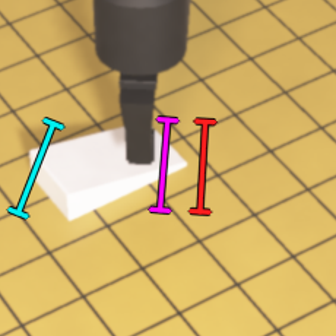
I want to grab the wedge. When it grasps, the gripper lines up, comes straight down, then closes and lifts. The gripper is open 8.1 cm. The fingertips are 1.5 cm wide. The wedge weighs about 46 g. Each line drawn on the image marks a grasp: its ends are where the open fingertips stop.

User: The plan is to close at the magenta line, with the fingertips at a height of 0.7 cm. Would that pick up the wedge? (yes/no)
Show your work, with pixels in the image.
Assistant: Open fingertips: (160, 210) and (167, 120)
Way in: clear.
The fingers overlap it by 0.2 cm from their tips.
They meet a corner or a slope.
That's too steep for friction to hold.
Answer: no
